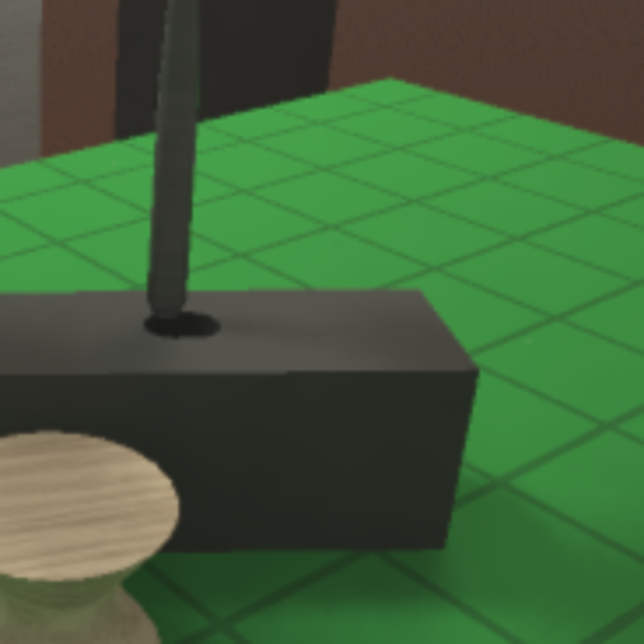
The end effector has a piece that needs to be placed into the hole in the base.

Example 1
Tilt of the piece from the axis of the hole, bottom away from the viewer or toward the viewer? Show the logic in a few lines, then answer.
If it were straight, the piece would be seen about 64° from end-on
It's seen about 79° from end-on
Its tail end leans 79 - 64 = 15° away from the viewer, so its bottom points toward the viewer
Answer: Toward
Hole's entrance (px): (181, 325)
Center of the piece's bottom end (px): (165, 317)
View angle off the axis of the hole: 63°

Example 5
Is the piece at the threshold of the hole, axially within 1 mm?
Yes
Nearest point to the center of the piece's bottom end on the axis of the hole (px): (181, 322)
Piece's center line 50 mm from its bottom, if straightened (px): (179, 80)
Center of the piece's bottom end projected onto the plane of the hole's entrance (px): (165, 319)
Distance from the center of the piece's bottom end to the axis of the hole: 3.9 mm
